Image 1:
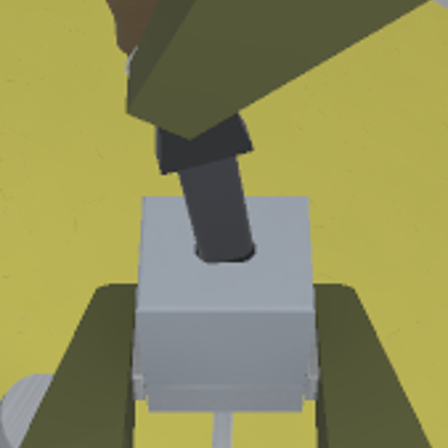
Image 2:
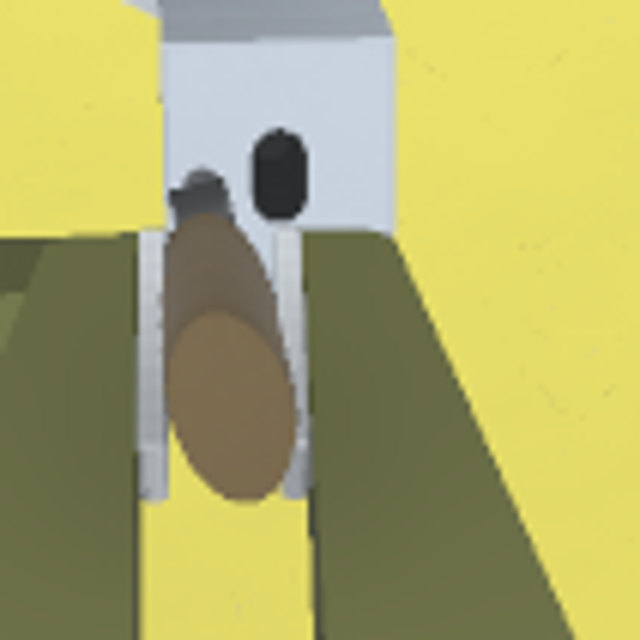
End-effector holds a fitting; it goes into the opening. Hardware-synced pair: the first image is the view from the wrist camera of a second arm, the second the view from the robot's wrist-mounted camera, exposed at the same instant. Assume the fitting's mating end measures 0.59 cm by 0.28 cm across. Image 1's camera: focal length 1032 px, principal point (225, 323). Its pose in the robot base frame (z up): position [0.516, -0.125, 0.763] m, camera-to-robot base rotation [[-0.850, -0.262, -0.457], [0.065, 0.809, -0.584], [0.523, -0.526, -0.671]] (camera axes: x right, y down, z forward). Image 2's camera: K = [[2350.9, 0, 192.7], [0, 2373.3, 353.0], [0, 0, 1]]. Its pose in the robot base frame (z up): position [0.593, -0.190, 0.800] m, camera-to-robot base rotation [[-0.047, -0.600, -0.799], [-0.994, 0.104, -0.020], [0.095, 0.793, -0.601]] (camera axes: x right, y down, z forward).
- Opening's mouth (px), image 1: (225, 248)
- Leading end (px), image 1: (226, 250)
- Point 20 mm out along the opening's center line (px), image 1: (225, 123)
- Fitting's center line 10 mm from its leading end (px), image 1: (212, 188)
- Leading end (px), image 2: (207, 209)
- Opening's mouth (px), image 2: (279, 176)
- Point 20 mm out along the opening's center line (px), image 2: (296, 269)
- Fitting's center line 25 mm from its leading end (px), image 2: (216, 282)
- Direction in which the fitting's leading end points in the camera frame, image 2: [-0.01, -0.23, 0.97]
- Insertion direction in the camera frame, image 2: [-0.02, -0.36, 0.93]
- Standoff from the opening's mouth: 7 mm
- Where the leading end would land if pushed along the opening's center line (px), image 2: (205, 181)
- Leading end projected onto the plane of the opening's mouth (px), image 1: (226, 286)
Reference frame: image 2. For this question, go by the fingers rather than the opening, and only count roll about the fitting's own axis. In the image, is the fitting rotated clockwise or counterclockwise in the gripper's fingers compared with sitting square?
counterclockwise
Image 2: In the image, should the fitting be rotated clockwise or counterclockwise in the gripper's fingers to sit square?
clockwise
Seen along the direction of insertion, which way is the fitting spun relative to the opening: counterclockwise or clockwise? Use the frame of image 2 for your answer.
It's spun counterclockwise.
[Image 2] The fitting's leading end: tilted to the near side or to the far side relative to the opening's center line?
Far side
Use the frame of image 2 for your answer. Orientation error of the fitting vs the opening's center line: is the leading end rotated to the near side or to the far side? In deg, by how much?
7.9° to the far side
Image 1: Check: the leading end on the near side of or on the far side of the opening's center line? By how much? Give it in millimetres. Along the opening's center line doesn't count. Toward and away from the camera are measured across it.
5 mm to the near side
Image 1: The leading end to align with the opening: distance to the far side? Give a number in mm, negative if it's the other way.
5
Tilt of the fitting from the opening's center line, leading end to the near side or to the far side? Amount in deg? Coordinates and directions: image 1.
0.2° to the far side
